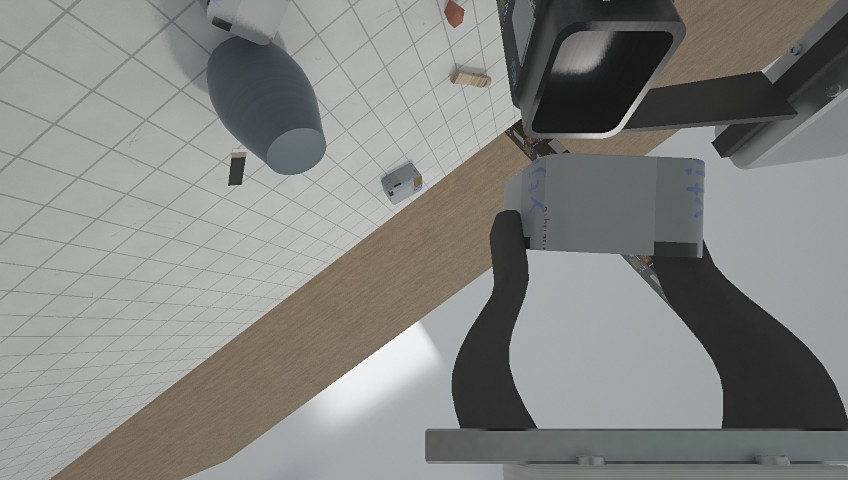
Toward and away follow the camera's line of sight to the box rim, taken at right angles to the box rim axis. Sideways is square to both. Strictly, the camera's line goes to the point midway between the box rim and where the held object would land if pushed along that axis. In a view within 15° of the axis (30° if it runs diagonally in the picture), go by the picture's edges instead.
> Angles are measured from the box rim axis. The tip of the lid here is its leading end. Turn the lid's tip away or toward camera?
away
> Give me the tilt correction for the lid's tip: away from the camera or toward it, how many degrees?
Away from the camera, 21°
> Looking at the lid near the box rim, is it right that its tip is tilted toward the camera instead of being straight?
Yes
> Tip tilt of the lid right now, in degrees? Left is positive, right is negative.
-15°
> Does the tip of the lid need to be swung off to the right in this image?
No.
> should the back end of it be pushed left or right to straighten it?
right
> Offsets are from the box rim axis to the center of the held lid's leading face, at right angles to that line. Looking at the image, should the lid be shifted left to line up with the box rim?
No
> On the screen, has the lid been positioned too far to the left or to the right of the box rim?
It has been positioned too far to the left.
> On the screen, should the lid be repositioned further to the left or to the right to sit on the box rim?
It should be repositioned further to the right.
